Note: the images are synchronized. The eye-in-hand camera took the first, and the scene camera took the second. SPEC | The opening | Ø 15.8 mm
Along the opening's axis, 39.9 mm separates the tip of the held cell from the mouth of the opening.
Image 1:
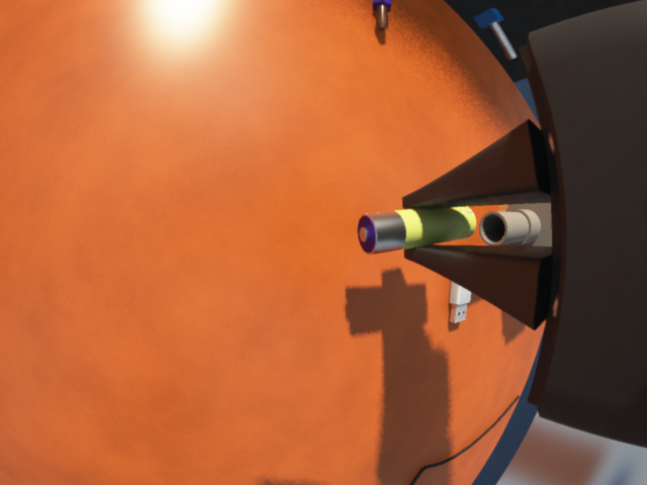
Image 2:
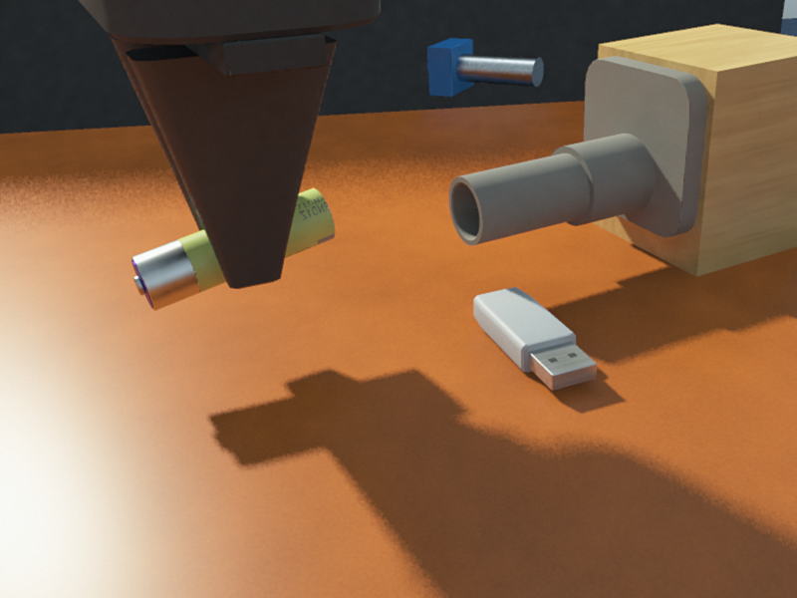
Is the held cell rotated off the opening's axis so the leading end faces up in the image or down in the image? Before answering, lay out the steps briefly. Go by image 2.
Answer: Leading end at (323, 213)
50 mm back along its center line: (142, 284)
If it were straight, that would be at (132, 256)
The difference has a component of 29.8 px down in the image
At about 4.1 px/mm, that's 29.8 / 4.1 = 7.3 mm
Its tail end leans asin(7.3 / 50) = 8° that way, so its leading end points up in the image
So: up

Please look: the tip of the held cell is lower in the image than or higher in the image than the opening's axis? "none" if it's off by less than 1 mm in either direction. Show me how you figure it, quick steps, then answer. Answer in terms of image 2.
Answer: Leading end at (323, 213), opening at (465, 211)
Gap along the axis ≈ 39.9 mm
Pushed straight in, it lands at (456, 183)
Its miss has a component of 28.8 px up in the image
Scale that way ≈ 3.58 px/mm
Offset = 28.8 / 3.58 = 8.0 mm
So: higher

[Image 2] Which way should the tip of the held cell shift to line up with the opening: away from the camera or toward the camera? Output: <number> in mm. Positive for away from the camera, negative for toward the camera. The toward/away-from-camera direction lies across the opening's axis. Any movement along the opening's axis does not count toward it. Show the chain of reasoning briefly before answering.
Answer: Image 2: leading end at (323, 213), opening at (465, 211)
Image 1: leading end at (464, 222), opening at (492, 228)
Let g be the gap along the axis, d the offset away from image 2's camera, and s the offset downward in image 2
s ≈ -8.0 mm
In image 2 it looks 36.4 mm out along the axis: 0.9 g + 0.44 d + 0.01 s = 36.4
In image 1 it looks -4.0 mm across the axis (down is positive): -0.94 d + 0.33 s = -4.0
Solving: g = 39.8 mm, d = 1.4 mm
So: -1.4
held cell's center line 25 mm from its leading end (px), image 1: (422, 227)
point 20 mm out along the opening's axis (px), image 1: (475, 230)
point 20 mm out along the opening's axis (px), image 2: (400, 226)
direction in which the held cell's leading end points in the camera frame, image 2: [0.86, -0.38, 0.32]
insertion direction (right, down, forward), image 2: [0.91, -0.24, 0.34]
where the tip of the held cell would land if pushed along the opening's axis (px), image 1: (502, 220)

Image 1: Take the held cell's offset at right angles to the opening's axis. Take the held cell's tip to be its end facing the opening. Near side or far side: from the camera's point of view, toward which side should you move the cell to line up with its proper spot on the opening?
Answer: Far side

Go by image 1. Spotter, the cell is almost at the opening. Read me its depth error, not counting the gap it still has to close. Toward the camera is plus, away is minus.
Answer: +7.0 mm
